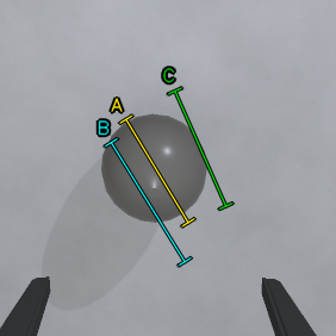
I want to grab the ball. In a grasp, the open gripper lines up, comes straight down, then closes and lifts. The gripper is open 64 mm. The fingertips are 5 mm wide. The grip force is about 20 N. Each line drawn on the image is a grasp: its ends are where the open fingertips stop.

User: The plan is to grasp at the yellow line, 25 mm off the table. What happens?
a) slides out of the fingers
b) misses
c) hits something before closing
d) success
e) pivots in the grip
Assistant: d
